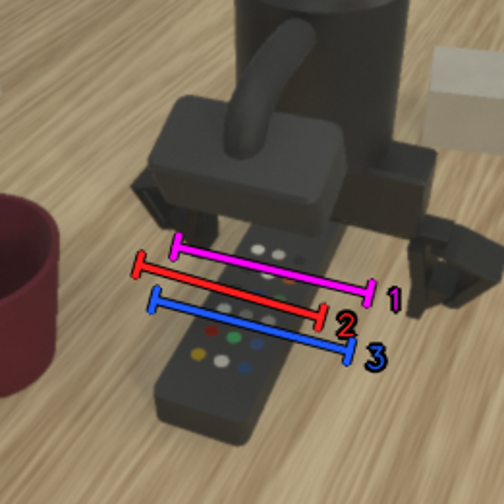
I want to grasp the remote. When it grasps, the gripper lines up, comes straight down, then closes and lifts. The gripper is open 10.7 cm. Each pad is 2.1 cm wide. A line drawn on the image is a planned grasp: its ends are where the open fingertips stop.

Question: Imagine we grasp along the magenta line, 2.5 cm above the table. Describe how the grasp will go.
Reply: The fingers miss it, and close on air.
